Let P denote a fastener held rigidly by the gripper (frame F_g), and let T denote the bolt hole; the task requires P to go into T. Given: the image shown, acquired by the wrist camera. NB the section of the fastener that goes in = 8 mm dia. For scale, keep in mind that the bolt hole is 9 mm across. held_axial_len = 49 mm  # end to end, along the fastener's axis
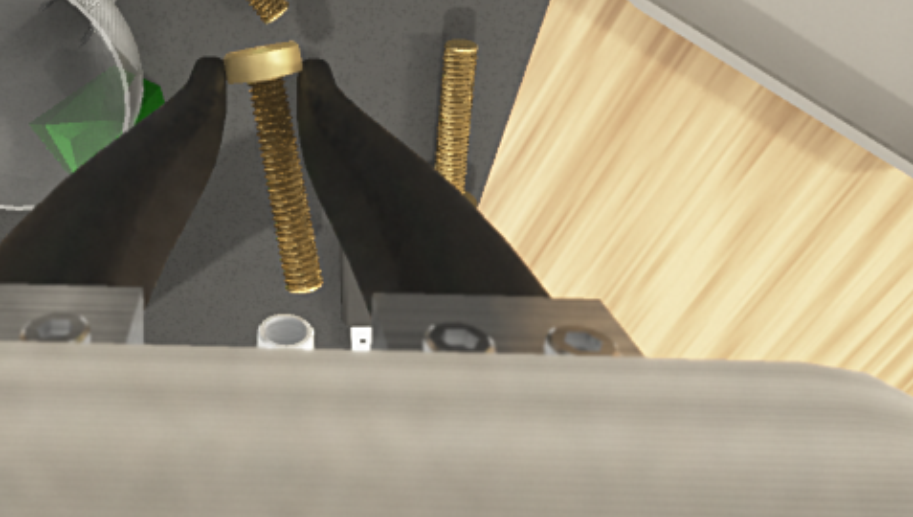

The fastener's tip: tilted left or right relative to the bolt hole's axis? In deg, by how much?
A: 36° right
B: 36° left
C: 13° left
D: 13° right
D
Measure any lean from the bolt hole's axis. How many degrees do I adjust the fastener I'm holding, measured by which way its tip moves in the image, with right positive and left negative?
-13°
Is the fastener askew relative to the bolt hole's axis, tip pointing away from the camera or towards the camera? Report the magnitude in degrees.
Towards, 16°
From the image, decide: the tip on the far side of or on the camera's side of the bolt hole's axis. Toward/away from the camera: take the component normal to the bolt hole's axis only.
Far side
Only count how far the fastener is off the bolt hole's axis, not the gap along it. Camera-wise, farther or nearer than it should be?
Farther
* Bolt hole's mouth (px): (285, 330)
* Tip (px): (304, 286)
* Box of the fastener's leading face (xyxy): [286, 279, 323, 293]
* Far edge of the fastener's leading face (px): (305, 279)
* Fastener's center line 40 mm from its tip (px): (268, 93)
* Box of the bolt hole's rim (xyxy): [263, 316, 307, 345]
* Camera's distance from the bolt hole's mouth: 16.9 cm
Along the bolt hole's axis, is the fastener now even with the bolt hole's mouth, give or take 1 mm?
No
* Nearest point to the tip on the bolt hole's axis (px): (287, 291)
